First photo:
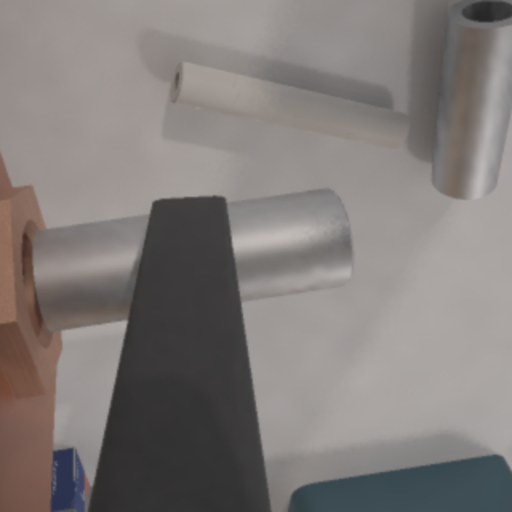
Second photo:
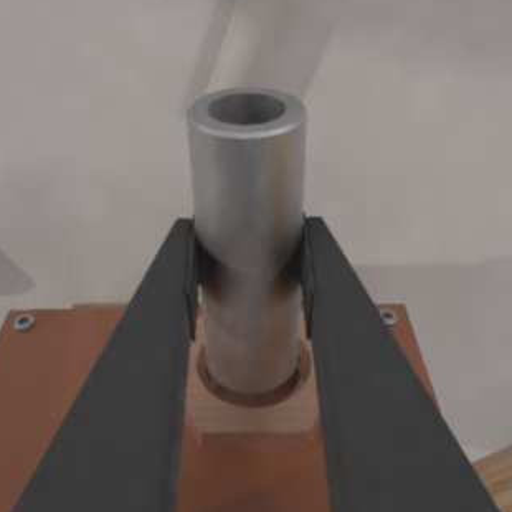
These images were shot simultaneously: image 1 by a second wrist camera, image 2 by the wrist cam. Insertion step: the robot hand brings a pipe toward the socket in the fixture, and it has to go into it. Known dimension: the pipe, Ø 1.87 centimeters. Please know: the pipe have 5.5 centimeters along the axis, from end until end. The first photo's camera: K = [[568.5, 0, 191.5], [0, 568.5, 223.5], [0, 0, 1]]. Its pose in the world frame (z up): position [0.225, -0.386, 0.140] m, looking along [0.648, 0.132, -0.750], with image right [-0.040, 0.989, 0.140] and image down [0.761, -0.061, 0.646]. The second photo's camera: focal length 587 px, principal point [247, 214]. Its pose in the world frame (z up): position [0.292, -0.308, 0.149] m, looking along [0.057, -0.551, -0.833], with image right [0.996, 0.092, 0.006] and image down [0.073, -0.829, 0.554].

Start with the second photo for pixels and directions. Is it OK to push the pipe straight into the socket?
Yes. It's lined up and straight, so push it straight in.
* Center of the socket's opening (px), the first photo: [39, 283]
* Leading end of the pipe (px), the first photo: [46, 280]
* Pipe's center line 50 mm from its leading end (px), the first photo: [312, 240]
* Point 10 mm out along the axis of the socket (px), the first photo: [93, 275]
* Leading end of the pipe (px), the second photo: [251, 356]
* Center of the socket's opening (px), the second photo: [253, 360]
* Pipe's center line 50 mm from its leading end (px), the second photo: [247, 136]
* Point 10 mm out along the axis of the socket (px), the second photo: [253, 325]
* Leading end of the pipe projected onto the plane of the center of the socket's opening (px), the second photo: [251, 360]
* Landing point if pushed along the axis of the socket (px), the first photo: [38, 281]
